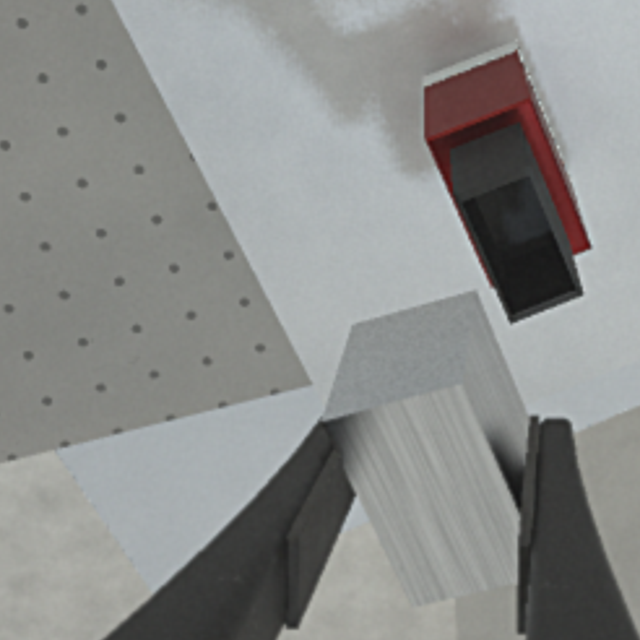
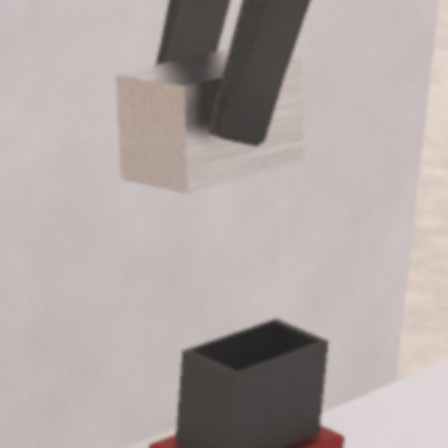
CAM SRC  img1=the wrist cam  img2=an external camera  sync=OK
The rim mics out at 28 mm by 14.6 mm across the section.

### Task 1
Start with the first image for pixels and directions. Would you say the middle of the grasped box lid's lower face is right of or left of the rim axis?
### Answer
left
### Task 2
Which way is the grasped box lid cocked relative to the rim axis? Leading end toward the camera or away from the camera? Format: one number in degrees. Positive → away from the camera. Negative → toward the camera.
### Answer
-3
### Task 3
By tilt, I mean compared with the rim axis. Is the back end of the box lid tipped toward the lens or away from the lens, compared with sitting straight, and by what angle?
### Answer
Away from the lens, 3°
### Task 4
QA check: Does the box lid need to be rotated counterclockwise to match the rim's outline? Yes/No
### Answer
Yes
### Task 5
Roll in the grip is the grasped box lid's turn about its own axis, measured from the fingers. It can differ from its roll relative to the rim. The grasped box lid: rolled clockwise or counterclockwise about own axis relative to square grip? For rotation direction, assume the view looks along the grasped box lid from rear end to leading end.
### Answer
counterclockwise
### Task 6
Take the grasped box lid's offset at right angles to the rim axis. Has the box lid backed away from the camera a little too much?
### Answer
Yes
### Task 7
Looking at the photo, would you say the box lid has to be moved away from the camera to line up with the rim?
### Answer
No
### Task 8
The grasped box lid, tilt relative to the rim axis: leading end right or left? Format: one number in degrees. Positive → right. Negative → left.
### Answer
+8
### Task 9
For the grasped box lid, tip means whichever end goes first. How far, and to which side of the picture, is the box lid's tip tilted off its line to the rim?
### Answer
8° to the right
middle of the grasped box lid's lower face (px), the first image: x=453, y=394
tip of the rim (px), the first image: x=520, y=246
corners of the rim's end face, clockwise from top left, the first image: x=452, y=195, x=530, y=165, x=584, y=295, x=510, y=324
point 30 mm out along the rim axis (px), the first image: x=537, y=339
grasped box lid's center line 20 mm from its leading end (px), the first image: x=437, y=493
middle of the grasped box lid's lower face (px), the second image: x=213, y=170
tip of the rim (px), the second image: x=256, y=345
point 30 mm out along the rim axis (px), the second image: x=268, y=207
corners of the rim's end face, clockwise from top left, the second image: x=182, y=350, x=276, y=318, x=328, y=340, x=234, y=375
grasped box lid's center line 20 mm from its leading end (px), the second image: x=209, y=72
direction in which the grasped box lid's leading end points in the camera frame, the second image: [0.05, 0.96, 0.29]
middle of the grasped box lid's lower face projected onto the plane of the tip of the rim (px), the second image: x=201, y=324
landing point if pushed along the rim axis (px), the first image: x=447, y=281
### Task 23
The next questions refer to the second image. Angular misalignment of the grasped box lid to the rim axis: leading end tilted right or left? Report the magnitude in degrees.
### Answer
right, 6°
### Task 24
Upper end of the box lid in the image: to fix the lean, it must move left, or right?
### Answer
right
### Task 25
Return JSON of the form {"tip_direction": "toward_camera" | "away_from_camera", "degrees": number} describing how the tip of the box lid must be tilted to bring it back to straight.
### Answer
{"tip_direction": "away_from_camera", "degrees": 5}
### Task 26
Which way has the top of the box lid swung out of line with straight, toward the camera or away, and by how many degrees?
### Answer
Away from the camera, 5°
